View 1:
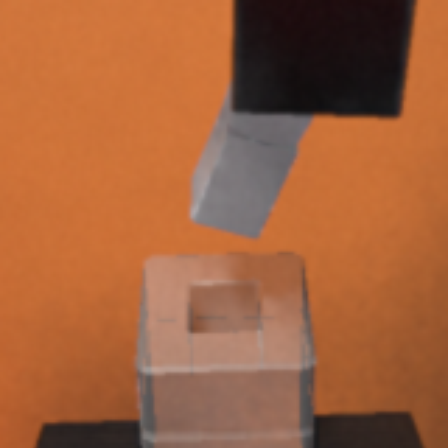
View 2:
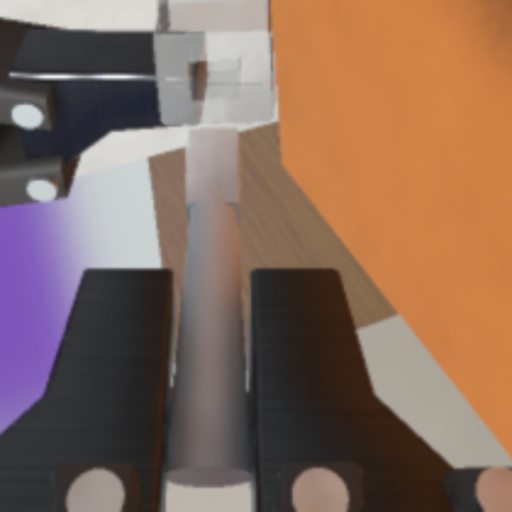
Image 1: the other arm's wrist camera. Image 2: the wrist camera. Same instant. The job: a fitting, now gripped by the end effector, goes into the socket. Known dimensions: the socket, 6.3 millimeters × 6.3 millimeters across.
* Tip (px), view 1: (223, 209)
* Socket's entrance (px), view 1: (224, 305)
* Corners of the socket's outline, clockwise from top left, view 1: (189, 283), (258, 281), (261, 329), (188, 331)
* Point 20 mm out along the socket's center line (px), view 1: (220, 115)
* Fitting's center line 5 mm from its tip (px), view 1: (243, 163)
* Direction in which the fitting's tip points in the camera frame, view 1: [-0.34, 0.83, 0.45]
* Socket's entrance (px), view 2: (215, 81)
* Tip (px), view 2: (214, 139)
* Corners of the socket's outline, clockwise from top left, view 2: (189, 63), (239, 61), (240, 99), (192, 101)
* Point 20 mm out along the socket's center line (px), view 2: (213, 197)
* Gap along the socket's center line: 1.1 cm
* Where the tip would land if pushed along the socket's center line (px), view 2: (215, 82)
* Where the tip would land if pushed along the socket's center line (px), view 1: (225, 305)
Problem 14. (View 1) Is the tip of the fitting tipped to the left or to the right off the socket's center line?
Left
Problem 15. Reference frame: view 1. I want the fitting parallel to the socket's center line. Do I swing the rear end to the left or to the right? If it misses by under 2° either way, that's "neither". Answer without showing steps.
Left
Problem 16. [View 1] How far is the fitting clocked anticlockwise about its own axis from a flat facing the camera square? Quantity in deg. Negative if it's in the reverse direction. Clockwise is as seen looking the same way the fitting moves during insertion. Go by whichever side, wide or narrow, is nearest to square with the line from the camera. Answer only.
15
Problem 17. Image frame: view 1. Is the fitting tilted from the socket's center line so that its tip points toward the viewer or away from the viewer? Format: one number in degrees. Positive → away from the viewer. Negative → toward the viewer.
1
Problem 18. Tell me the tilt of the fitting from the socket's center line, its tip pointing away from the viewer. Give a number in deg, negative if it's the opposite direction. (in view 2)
-21
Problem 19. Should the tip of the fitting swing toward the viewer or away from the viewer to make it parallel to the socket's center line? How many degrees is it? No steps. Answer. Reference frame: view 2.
Away, 21°
